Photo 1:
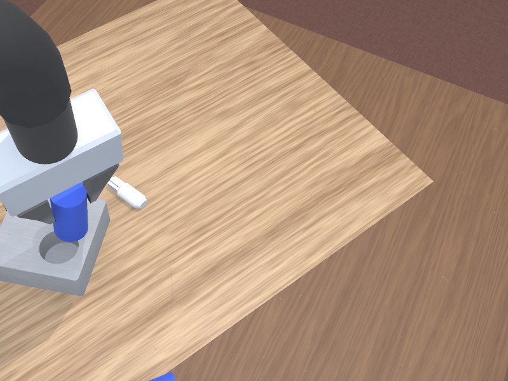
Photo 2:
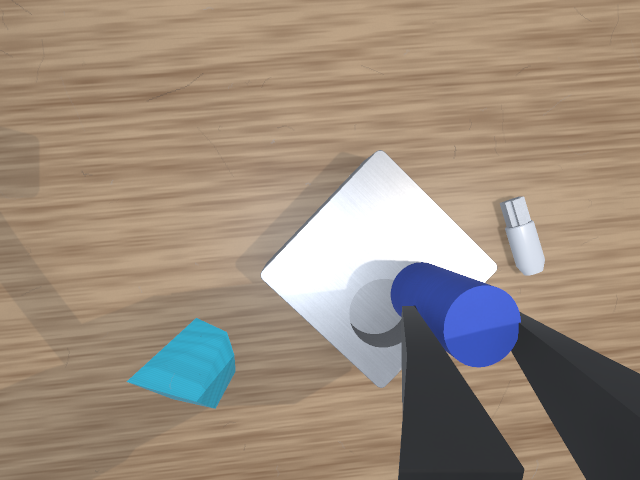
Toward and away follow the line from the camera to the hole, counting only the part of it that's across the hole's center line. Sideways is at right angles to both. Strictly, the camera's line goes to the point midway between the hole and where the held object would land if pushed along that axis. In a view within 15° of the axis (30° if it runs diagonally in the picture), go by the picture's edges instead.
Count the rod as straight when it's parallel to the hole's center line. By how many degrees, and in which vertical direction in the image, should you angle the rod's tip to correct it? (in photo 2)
2.0° down

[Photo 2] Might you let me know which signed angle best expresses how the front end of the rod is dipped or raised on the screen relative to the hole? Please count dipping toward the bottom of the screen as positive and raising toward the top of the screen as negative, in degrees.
-2.0°

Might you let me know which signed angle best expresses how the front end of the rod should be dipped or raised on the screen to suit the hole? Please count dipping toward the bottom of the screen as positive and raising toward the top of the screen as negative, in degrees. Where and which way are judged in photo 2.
+2.0°

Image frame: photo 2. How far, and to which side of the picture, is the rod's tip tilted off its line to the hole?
6.7° to the left

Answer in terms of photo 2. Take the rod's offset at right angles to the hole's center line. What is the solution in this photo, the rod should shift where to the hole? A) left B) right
A

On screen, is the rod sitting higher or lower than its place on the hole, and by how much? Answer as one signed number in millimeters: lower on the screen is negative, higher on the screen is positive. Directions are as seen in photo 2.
+11.0 mm

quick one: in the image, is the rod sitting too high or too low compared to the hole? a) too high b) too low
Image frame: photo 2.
a
